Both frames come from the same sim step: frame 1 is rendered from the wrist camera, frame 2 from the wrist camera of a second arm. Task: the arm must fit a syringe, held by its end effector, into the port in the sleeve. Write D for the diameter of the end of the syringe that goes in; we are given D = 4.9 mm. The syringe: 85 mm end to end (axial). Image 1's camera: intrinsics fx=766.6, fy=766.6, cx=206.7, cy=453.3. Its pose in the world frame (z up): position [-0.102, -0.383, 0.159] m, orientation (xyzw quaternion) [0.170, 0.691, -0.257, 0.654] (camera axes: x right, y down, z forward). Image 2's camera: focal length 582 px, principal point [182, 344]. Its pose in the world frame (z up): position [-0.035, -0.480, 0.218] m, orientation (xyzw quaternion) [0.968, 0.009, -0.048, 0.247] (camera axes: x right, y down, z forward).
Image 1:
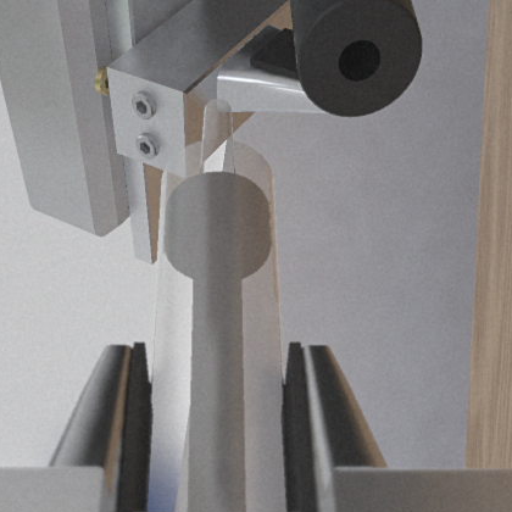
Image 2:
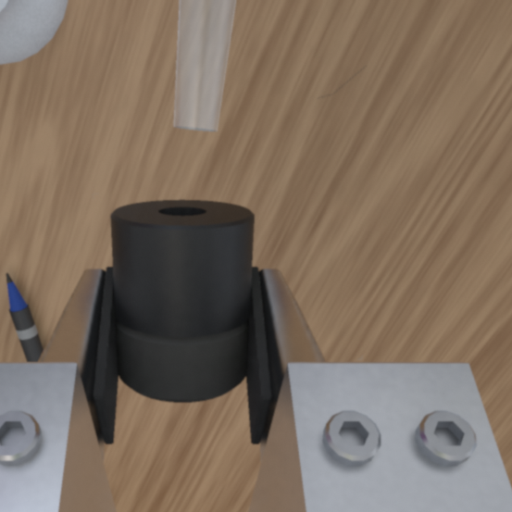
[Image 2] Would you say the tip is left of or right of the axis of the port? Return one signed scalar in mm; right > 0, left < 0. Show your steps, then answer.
Tip at [195, 128], port at [182, 211]
Gap along the axis ≈ 11.3 mm
Pushed straight in, it lands at [194, 252]
Its miss has a component of 11.5 px right
Scale that way ≈ 8.75 px/mm
Offset = 11.5 / 8.75 = 1.3 mm
=> 1.3

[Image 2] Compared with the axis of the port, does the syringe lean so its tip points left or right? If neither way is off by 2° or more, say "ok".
left

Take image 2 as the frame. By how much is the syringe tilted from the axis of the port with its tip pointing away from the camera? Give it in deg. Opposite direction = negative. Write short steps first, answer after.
If it were straight, the syringe would be seen about 87° from end-on
It's seen about 87° from end-on
Its rear end leans 87 - 87 = 0°
=> 0

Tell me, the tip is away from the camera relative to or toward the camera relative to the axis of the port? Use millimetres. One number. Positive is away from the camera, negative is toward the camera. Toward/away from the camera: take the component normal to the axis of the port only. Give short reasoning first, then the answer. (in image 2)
Image 2: tip at [195, 128], port at [182, 211]
Image 1: tip at [217, 110], port at [359, 61]
Let g be the gap along the axis, d the offset away from image 2's camera, and s the offset to the right in image 2
s ≈ 1.3 mm
In image 2 it looks 7.2 mm out along the axis: 0.98 g + 0.18 d = 7.2
In image 1 it looks -20.8 mm across the axis (right is positive): 0.94 d - 0.34 s = -20.8
Solving: g = 11.3 mm, d = -21.7 mm
=> -21.7
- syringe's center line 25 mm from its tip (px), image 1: [217, 235]
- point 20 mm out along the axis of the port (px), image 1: [374, 137]
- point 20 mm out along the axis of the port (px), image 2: [182, 39]
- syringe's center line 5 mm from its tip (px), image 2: [201, 67]
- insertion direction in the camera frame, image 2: [0.00, 0.92, 0.40]
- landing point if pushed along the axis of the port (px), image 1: [218, 69]

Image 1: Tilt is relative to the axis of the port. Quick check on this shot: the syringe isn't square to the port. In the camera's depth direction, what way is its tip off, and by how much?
Toward the camera, 5°

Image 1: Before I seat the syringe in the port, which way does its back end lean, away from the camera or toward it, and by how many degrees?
Away from the camera, by 5 degrees.
